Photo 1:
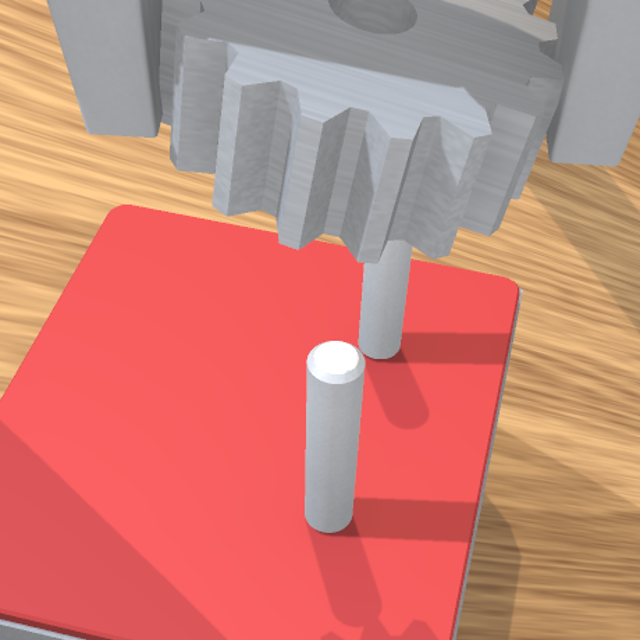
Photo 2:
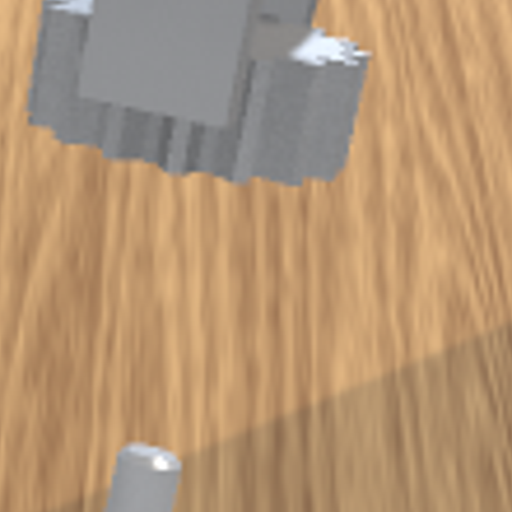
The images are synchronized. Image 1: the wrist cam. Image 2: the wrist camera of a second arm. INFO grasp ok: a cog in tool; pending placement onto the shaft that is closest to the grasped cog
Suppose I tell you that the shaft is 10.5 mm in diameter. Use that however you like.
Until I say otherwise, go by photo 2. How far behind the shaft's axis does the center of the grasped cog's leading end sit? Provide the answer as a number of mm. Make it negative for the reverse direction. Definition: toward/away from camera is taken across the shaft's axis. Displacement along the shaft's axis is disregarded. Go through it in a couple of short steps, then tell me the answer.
Photo 2: leading end at [185, 139], shaft at [151, 452]
Photo 1: leading end at [345, 133], shaft at [336, 357]
Let g be the gap along the axis, d the offset away from photo 2's camera, and s the offset to the right in photo 2
s ≈ -5.1 mm
In photo 2 it looks 48.5 mm out along the axis: 0.97 g + 0.23 d = 48.5
In photo 1 it looks -0.3 mm across the axis (right is positive): -0.99 d - 0.16 s = -0.3
Solving: g = 49.7 mm, d = 1.1 mm
So: +1.1
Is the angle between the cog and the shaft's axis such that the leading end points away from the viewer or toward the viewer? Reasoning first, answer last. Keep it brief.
If it were straight, the cog would be seen about 86° from end-on
It's seen about 78° from end-on
Its rear end leans 86 - 78 = 8° toward the viewer, so its leading end points away from the viewer
So: away
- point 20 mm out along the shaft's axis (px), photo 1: [340, 272]
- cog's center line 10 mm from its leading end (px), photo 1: [360, 66]
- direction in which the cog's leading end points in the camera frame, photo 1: [-0.19, 0.56, 0.81]
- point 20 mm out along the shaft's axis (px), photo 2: [177, 331]
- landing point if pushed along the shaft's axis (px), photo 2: [120, 443]
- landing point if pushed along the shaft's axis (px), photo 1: [333, 379]
